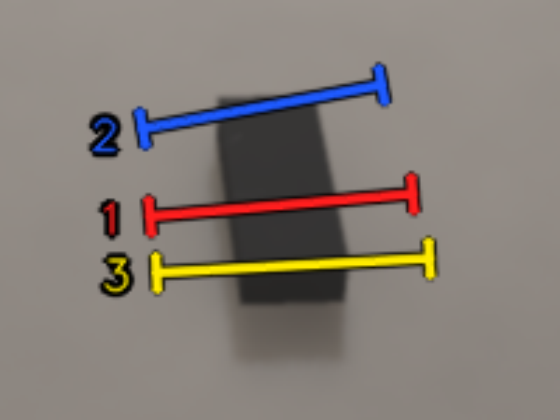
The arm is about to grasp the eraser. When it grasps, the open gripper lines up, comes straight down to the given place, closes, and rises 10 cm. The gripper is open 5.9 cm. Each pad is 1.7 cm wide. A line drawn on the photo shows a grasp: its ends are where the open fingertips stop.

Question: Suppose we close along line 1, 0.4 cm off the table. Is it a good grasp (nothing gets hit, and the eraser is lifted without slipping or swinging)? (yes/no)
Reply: yes
